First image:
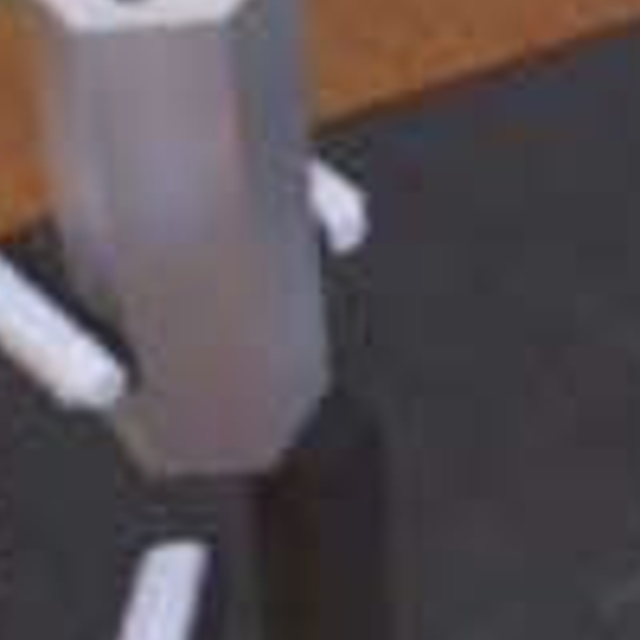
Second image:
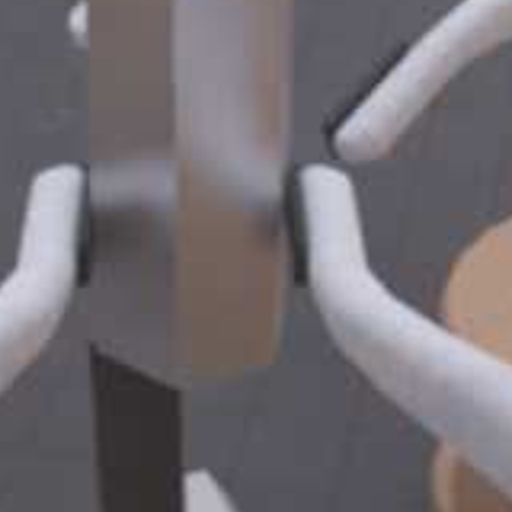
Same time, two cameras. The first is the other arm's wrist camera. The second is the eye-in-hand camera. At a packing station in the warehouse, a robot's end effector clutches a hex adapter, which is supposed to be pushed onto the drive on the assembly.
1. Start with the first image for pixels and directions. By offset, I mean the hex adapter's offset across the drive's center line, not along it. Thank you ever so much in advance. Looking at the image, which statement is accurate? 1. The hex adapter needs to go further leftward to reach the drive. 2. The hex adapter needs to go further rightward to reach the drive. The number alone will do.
2
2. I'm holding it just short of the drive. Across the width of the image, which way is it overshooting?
To the left.
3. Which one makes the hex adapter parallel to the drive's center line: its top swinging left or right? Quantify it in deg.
1.2° right
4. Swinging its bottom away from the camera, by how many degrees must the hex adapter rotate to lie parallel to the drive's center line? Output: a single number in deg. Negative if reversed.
-1.0
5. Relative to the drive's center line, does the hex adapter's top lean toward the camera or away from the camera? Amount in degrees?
1.0° toward
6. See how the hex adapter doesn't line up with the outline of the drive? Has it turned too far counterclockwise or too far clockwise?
clockwise
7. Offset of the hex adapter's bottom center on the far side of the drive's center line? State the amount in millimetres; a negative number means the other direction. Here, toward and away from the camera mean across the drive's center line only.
1.3
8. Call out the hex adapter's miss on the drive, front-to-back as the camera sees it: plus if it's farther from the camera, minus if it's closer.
+1.3 mm
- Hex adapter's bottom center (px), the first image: (211, 397)
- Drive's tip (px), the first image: (311, 417)
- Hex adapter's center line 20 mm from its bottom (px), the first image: (188, 230)
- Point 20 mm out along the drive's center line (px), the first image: (301, 250)
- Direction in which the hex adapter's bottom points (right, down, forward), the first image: [0.00, 0.66, 0.75]
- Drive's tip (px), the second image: (134, 315)
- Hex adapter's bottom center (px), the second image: (191, 330)
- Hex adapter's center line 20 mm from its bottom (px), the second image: (191, 159)
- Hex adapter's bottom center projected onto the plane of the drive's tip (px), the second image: (192, 348)
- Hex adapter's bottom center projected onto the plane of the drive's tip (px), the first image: (213, 415)
